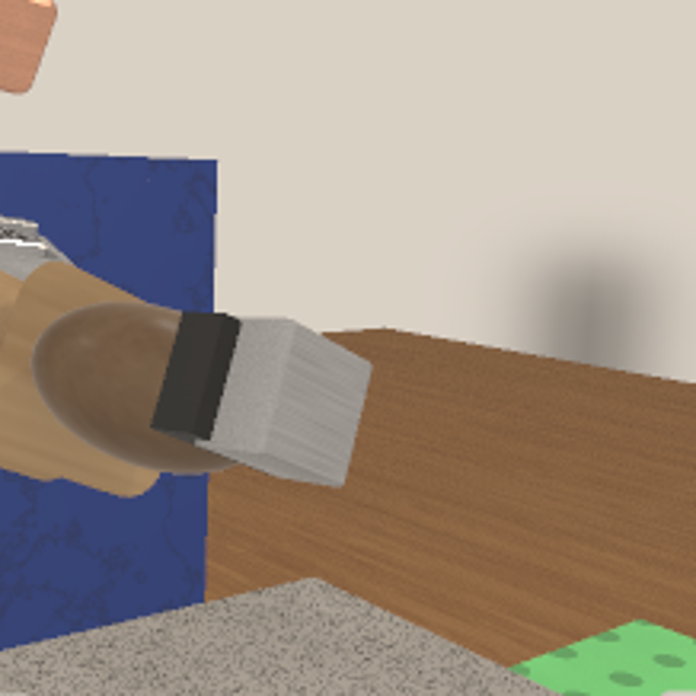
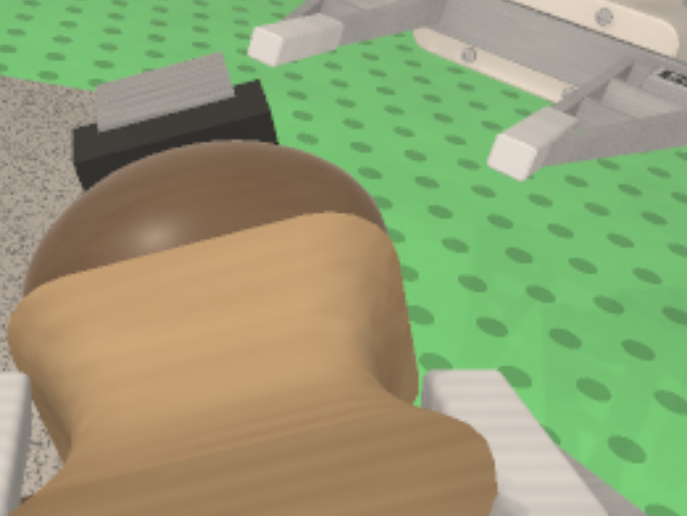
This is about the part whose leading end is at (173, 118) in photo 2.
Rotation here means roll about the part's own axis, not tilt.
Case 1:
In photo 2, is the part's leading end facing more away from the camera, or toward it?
Away
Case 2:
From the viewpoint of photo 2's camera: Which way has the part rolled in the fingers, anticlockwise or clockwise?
Anticlockwise
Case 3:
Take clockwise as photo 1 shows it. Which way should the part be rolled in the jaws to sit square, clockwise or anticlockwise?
Anticlockwise
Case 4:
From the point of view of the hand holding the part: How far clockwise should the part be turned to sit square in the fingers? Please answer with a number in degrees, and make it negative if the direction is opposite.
16
